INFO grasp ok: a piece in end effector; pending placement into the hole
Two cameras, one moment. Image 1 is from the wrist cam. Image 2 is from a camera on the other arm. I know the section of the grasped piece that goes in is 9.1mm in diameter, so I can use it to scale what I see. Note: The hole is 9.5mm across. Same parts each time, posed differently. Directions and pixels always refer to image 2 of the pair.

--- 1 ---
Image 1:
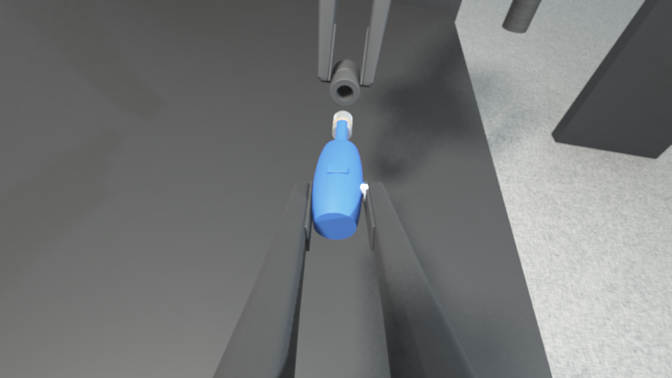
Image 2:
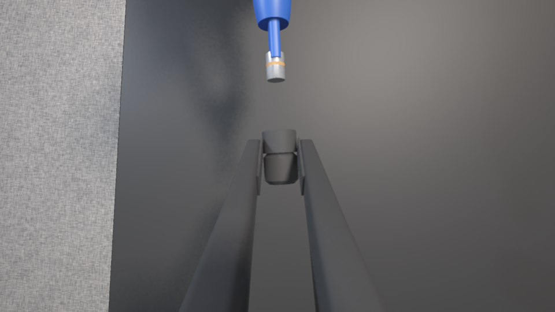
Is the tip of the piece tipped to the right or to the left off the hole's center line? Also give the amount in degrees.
left, 0.3°
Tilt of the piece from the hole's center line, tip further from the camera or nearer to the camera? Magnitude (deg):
further, 0.1°
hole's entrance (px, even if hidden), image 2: x=278, y=131
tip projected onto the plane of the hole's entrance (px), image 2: x=278, y=131
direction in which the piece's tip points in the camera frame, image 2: [0.05, 1.00, 0.00]
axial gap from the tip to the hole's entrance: 24.7 mm

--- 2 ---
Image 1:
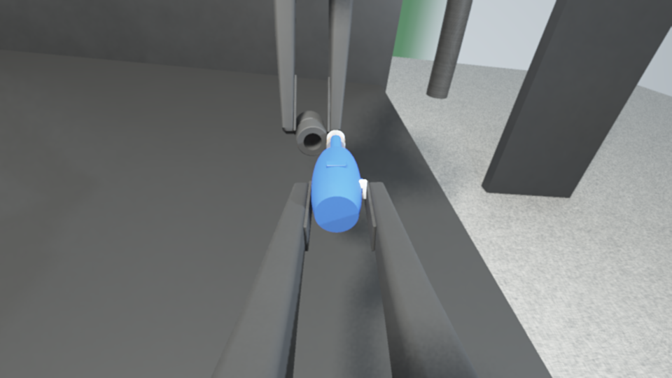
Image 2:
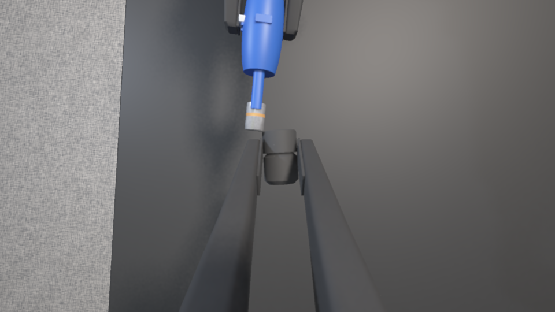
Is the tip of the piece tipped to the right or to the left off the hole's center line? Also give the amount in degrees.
left, 8.2°
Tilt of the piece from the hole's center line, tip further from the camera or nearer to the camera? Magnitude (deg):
further, 1.1°
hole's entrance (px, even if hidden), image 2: x=278, y=131
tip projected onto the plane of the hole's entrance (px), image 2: x=254, y=131
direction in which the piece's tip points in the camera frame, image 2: [-0.09, 1.00, 0.01]
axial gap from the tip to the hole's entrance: 0.8 mm

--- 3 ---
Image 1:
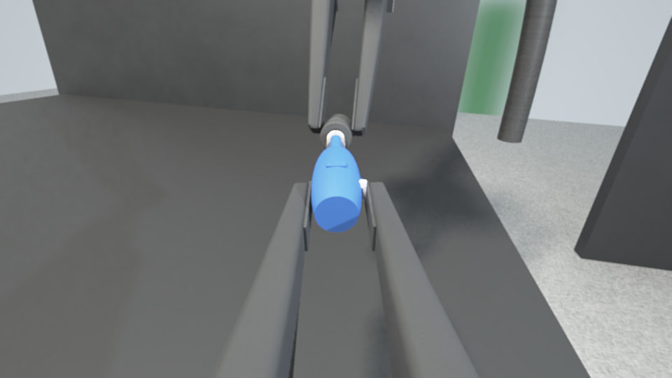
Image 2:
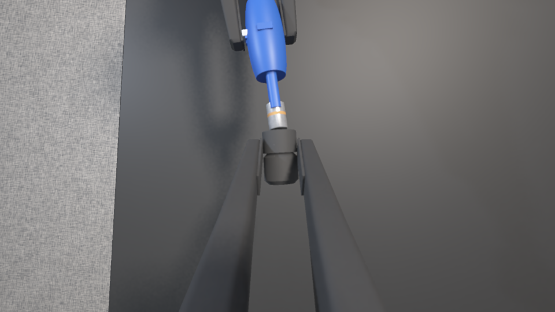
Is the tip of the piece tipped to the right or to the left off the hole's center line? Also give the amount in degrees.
right, 5.0°
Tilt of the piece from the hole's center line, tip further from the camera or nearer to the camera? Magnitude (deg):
nearer, 8.1°
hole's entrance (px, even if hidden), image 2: x=278, y=131
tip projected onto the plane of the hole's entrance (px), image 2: x=278, y=131
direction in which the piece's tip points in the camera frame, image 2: [0.14, 0.98, -0.14]
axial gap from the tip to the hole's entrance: 0.9 mm
